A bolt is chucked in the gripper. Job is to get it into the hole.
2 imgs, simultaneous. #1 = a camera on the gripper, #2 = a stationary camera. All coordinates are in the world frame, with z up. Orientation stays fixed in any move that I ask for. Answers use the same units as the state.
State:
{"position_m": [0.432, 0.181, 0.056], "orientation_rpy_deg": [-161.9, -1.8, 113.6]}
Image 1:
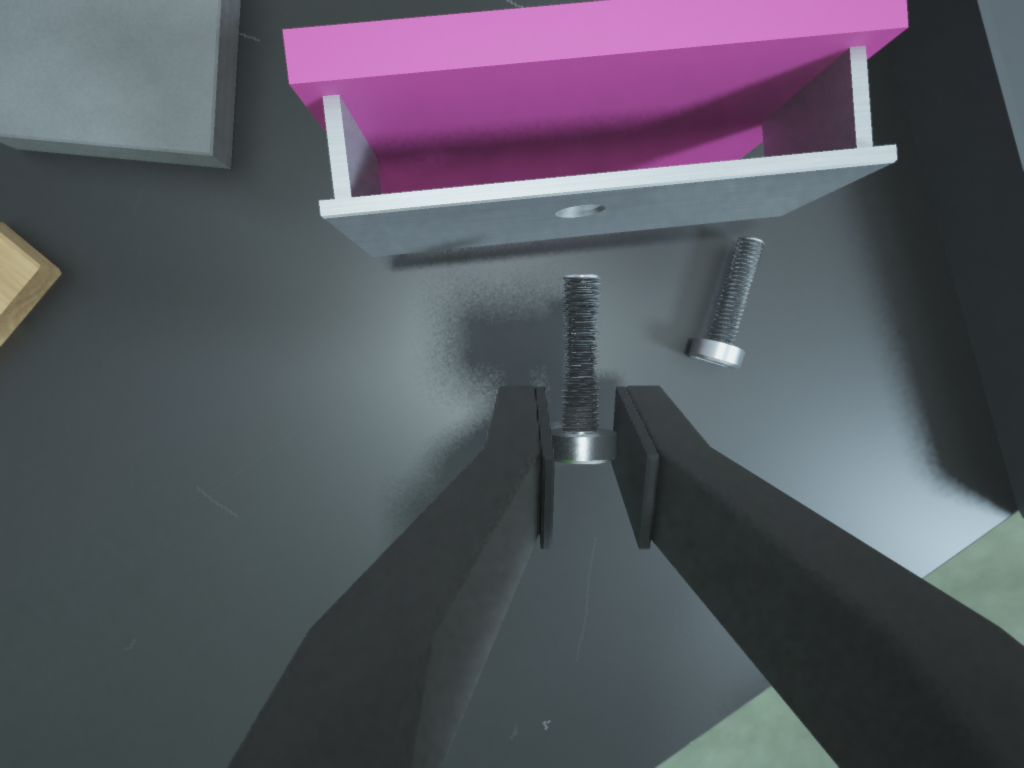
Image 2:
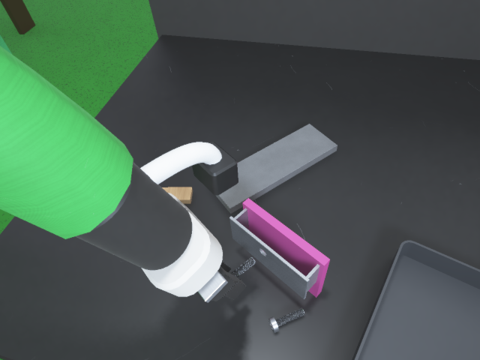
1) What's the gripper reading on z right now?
0.056
